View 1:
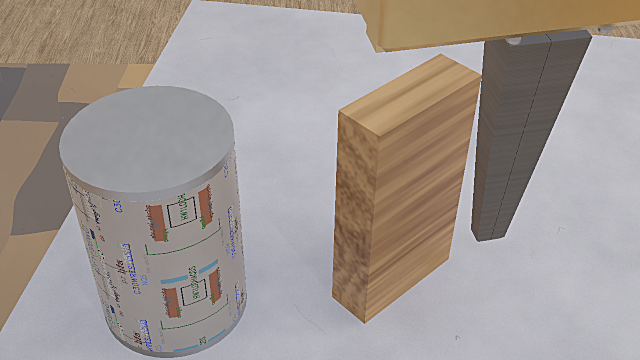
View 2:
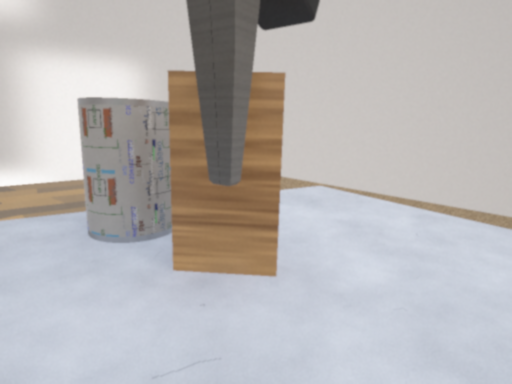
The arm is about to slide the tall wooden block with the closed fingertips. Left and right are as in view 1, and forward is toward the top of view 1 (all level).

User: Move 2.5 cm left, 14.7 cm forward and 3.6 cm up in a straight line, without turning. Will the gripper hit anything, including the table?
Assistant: Yes
